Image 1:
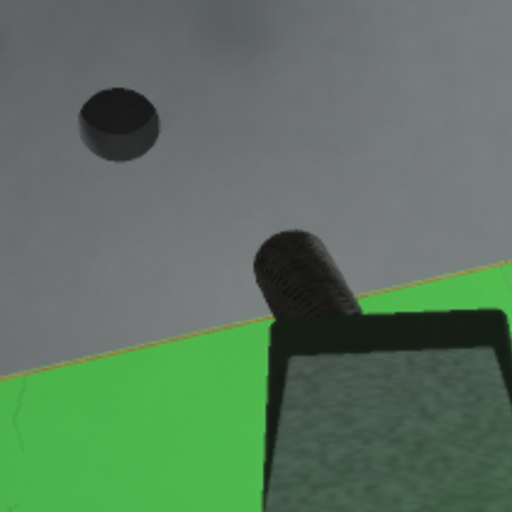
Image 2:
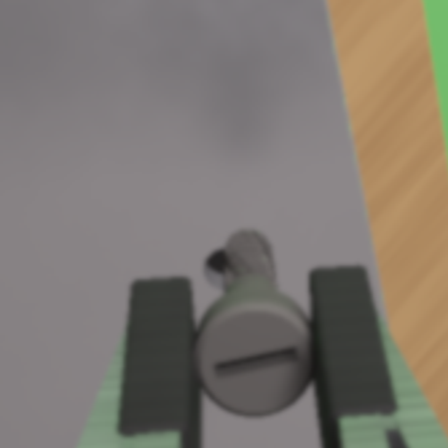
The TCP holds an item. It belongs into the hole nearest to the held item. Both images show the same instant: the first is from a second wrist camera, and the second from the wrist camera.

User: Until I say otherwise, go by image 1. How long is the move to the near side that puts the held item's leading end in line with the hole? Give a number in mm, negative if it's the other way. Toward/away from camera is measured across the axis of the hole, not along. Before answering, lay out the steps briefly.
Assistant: Image 1: tip at (290, 262), hole at (119, 125)
Image 2: tip at (248, 251), hole at (227, 269)
Let g be the gap along the axis, d the offset away from image 1's camera, and s the offset to the right in image 1
s ≈ 11.6 mm
In image 1 it looks 11.1 mm out along the axis: 0.38 g + 0.92 d - 0.08 s = 11.1
In image 2 it looks -2.2 mm out along the axis: 0.39 g - 0.09 d - 0.92 s = -2.2
Solving: g = 22.6 mm, d = 3.7 mm
Answer: +3.7
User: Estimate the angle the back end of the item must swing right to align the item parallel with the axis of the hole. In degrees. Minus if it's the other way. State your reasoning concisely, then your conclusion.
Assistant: Tip at (290, 262)
10 mm back along its center line: (321, 320)
If it were straight, that would be at (304, 322)
The difference has a component of 17.6 px right
At about 13.89 px/mm, that's 17.6 / 13.89 = 1.3 mm
Its back end leans asin(1.3 / 10) = 7° that way, so its tip points left
Answer: -7
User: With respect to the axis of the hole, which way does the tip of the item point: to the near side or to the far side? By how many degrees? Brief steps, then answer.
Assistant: Tip at (290, 262)
10 mm back along its center line: (321, 320)
If it were straight, that would be at (304, 322)
The difference has a component of 1.0 px to the far side
At about 12.07 px/mm, that's 1.0 / 12.07 = 0.1 mm
Its back end leans asin(0.1 / 10) = 1° that way, so its tip points to the near side
Answer: near side, 1 deg
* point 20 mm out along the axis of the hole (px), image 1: (127, 224)
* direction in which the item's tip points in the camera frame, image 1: [-0.39, -0.46, 0.79]
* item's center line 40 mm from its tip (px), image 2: (255, 360)
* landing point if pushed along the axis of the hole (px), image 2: (244, 190)
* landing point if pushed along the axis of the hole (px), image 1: (263, 149)
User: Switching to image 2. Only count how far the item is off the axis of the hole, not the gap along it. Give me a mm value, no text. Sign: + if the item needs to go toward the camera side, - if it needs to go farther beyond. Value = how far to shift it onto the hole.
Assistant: -11.9
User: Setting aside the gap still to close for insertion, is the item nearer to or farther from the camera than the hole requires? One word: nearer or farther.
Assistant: nearer
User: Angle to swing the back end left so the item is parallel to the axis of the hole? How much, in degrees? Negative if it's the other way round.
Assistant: 0
